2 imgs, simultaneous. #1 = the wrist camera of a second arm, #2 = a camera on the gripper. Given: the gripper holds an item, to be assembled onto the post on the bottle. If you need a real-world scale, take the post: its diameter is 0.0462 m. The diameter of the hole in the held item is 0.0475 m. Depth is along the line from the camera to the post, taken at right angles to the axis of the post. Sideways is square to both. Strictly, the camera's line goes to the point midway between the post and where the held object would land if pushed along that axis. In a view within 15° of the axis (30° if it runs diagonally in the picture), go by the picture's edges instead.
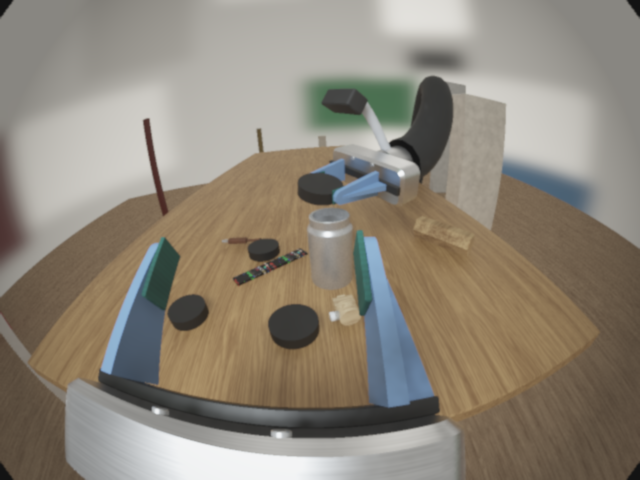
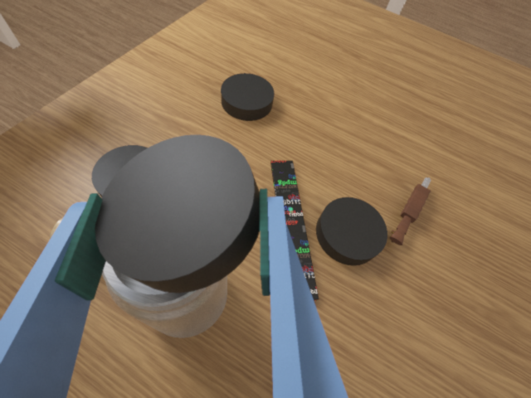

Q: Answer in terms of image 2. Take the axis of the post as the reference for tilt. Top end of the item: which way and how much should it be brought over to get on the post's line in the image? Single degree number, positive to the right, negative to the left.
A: 14.7°

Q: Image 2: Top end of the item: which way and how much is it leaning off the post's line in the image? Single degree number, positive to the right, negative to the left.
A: -14.7°

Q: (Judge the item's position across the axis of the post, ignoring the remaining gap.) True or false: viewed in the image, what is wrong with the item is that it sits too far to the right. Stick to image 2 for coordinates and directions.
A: True

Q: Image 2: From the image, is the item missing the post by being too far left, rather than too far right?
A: No

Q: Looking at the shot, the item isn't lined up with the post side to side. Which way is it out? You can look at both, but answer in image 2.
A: Right

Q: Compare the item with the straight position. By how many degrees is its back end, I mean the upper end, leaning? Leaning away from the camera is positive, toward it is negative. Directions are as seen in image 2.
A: +8.2°

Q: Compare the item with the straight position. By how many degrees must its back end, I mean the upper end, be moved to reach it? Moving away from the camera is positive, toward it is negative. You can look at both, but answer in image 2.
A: -8.2°

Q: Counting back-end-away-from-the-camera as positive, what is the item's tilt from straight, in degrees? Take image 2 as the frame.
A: 8.2 degrees
